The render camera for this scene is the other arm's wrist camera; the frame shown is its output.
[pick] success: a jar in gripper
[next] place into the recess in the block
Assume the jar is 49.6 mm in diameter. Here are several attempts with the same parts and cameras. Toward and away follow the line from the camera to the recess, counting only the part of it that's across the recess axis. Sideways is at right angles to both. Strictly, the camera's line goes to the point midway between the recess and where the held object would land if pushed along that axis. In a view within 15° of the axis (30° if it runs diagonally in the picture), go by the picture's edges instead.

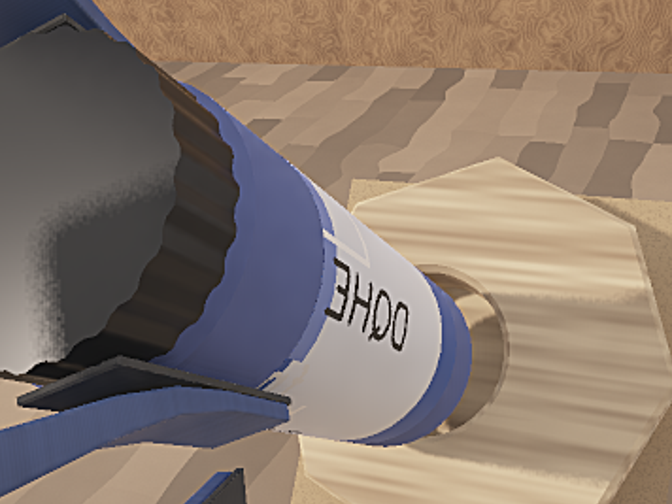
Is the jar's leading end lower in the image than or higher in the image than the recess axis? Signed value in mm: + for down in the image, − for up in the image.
5.7

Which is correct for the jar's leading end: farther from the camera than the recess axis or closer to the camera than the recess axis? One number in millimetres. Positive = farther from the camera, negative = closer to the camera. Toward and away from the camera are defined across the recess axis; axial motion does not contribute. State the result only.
2.4

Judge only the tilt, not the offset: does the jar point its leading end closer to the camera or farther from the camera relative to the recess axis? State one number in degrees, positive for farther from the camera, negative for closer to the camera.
-3

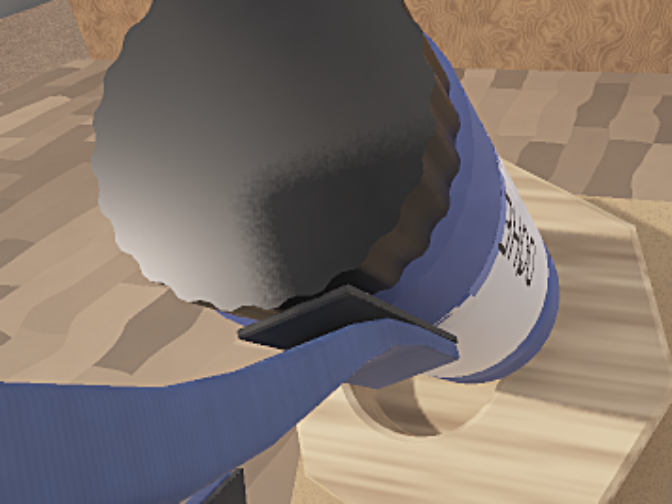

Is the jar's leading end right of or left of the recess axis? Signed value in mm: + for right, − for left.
18.9

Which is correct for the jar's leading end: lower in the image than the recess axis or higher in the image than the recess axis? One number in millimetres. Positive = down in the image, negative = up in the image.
-13.5

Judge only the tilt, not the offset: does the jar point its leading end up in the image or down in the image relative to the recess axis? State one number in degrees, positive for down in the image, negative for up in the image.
-3

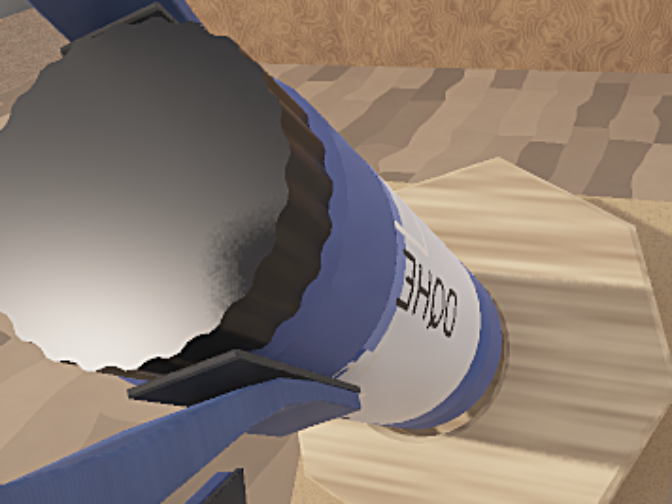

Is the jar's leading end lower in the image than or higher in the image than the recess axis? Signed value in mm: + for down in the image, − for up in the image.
-2.1

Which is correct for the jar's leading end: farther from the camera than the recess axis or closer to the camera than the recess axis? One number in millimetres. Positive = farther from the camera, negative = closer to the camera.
-1.9

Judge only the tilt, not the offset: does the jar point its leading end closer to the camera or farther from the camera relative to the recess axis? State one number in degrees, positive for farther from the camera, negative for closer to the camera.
0

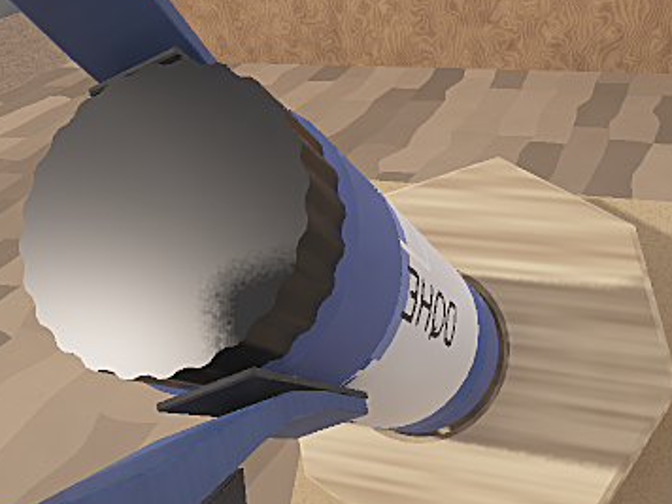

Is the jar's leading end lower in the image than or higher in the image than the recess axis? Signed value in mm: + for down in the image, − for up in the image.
-0.2

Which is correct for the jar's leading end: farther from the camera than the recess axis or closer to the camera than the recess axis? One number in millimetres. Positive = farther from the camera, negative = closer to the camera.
0.5

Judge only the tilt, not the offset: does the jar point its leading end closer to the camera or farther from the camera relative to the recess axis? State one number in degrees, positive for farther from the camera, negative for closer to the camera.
0

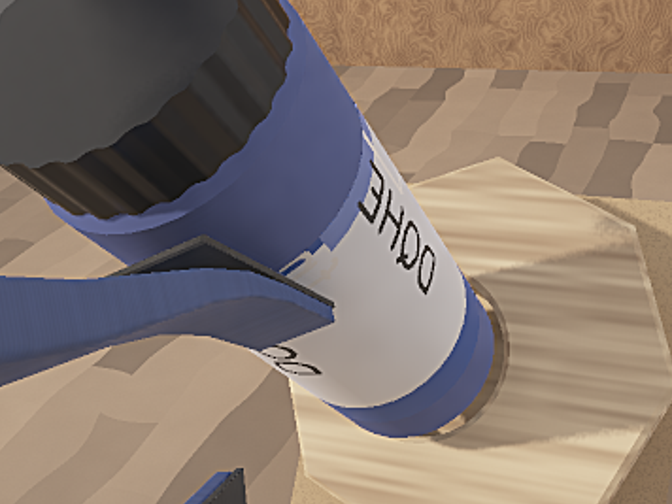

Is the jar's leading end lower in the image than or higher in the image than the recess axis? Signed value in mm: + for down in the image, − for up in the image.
2.3

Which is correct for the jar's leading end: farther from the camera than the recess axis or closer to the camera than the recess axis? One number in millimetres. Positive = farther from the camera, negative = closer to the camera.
-2.3

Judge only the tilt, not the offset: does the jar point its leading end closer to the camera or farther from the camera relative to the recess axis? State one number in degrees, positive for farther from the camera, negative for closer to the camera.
-10

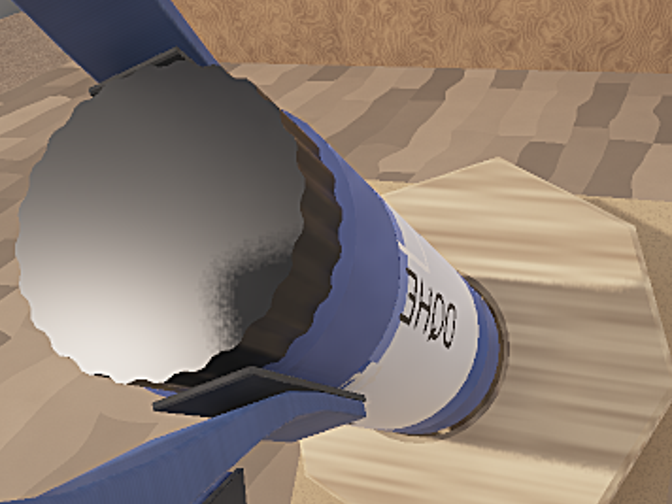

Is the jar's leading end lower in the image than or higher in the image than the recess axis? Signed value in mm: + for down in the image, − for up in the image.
0.0

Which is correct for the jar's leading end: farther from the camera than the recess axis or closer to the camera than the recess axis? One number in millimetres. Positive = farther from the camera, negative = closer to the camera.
0.0

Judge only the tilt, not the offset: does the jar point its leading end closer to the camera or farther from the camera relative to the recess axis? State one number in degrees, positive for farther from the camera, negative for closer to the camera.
0
